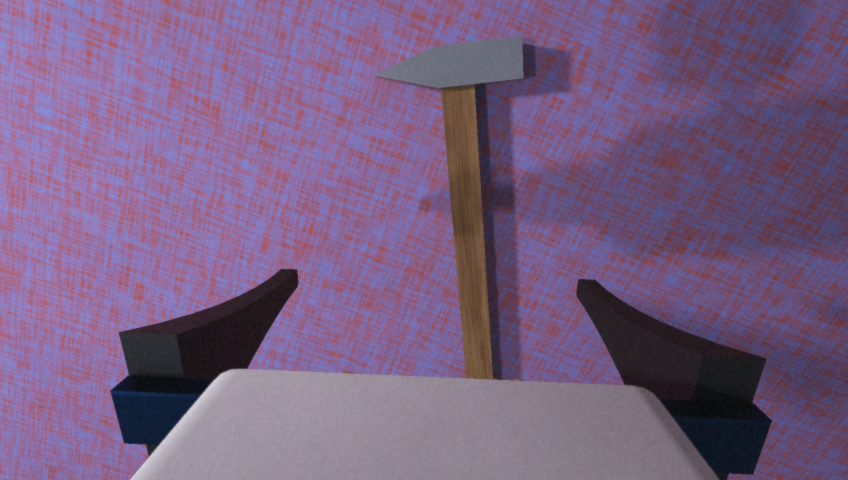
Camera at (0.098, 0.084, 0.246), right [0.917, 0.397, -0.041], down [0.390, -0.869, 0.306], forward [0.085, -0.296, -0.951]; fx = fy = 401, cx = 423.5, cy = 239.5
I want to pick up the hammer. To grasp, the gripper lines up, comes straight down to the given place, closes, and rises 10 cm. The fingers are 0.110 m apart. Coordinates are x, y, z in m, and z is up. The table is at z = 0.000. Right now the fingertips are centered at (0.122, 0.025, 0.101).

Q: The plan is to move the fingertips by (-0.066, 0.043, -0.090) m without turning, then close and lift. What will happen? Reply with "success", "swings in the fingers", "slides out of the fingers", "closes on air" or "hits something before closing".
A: hits something before closing

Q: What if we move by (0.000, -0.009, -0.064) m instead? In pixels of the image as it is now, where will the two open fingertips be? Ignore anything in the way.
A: (332, 245) and (531, 251)

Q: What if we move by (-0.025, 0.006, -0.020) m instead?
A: (262, 224) and (517, 232)

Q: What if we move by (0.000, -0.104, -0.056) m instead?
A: (277, 384) and (458, 392)

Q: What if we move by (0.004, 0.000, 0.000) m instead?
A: (306, 280) and (585, 290)

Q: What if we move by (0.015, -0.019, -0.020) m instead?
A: (332, 306) and (571, 315)

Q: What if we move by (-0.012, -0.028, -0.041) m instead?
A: (285, 282) and (501, 289)

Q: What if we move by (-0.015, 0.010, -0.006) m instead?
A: (274, 236) and (550, 245)
